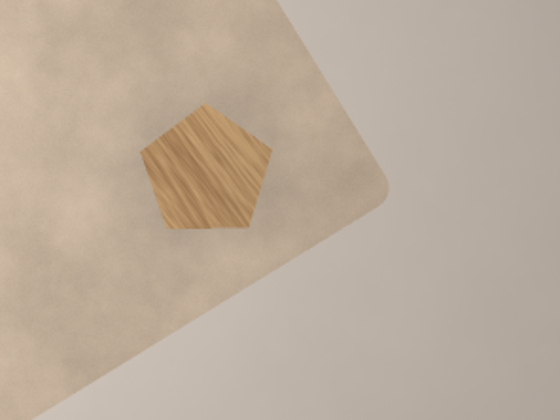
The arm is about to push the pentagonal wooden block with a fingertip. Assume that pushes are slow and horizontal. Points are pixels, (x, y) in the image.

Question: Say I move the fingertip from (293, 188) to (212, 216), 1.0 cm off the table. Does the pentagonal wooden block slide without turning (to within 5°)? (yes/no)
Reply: no
